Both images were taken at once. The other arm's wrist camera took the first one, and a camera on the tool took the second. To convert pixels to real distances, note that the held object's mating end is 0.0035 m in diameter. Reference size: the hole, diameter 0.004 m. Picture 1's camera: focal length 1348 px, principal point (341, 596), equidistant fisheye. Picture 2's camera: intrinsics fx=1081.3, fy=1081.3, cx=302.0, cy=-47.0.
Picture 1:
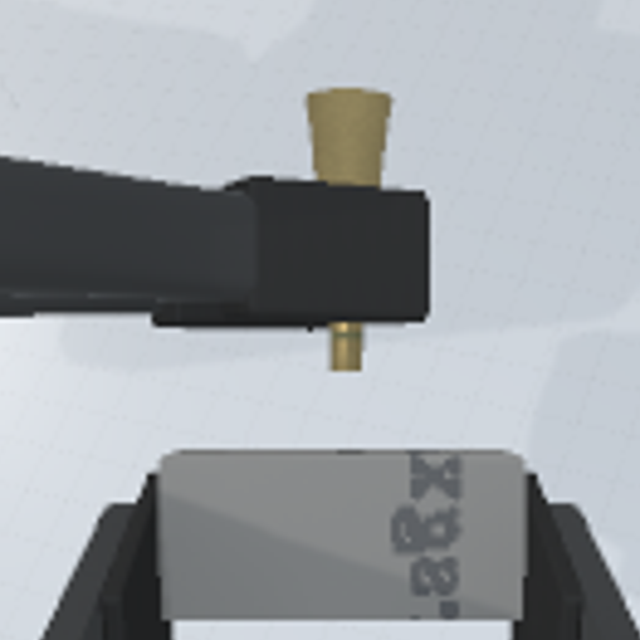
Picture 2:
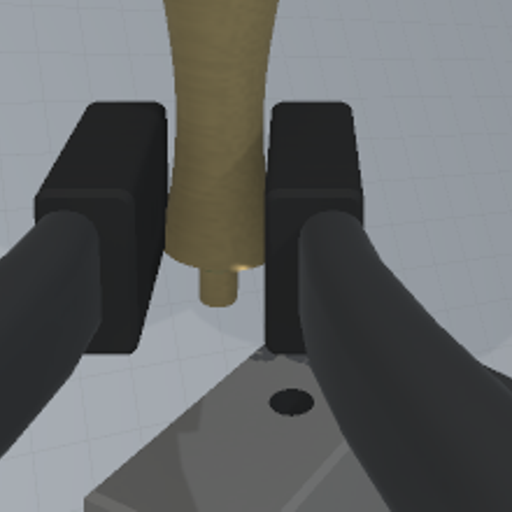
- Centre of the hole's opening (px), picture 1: (350, 451)
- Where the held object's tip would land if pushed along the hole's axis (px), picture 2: (219, 379)
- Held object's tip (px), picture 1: (345, 371)
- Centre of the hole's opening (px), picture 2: (291, 402)
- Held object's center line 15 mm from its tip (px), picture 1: (347, 230)
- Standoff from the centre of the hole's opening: 8 mm
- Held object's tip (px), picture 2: (218, 298)
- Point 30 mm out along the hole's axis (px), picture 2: (290, 80)
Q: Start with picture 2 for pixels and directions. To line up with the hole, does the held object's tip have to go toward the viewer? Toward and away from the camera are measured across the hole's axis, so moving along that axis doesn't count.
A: Yes
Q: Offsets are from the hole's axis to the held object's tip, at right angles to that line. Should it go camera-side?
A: Yes.
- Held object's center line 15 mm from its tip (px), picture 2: (219, 142)
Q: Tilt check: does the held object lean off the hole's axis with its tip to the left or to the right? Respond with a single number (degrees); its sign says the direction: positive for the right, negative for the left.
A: -1
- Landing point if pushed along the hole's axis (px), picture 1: (345, 448)
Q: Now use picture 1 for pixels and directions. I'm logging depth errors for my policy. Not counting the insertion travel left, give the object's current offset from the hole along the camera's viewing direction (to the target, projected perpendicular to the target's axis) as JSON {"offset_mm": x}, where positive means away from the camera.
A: {"offset_mm": 8}
